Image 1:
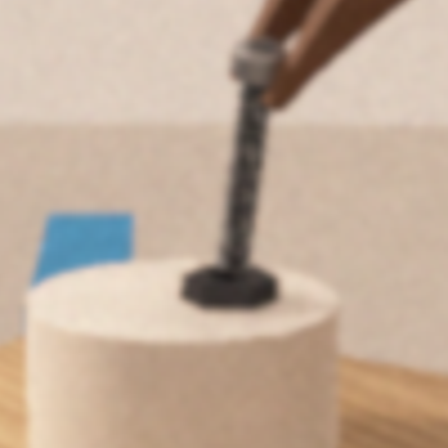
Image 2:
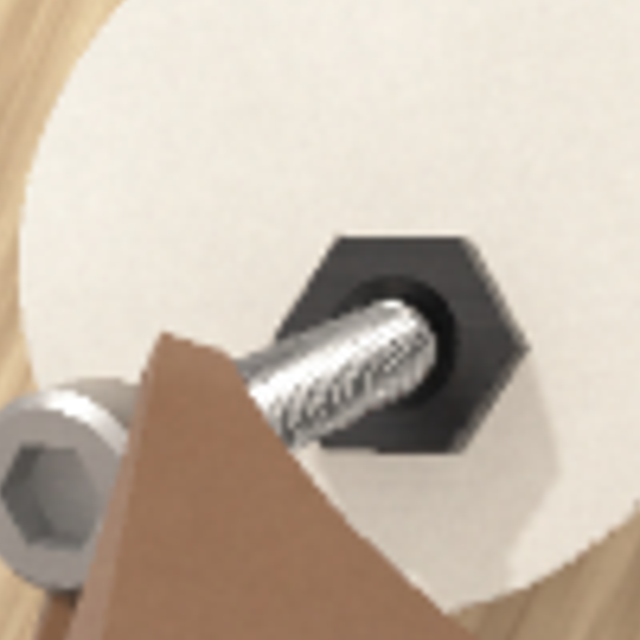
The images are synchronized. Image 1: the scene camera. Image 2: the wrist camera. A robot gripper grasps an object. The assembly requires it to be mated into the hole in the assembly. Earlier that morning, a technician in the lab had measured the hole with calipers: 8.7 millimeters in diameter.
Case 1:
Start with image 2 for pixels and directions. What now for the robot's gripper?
Tilt the object's back end 8° right and 11° up in the image, pivoting on its tip. Move the object 0.6 mm left. Then slide it straight in.
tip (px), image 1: [232, 264]
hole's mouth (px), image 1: [229, 274]
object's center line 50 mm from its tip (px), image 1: [260, 55]
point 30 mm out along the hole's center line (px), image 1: [231, 140]
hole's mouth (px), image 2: [390, 344]
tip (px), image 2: [391, 347]
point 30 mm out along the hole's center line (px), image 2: [280, 331]
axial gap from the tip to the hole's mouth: 2.1 mm
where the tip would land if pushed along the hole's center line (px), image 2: [397, 347]
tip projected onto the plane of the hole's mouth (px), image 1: [232, 273]
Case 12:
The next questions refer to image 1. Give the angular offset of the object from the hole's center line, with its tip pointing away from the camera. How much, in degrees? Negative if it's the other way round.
12
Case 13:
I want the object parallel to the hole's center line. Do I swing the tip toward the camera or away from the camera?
toward
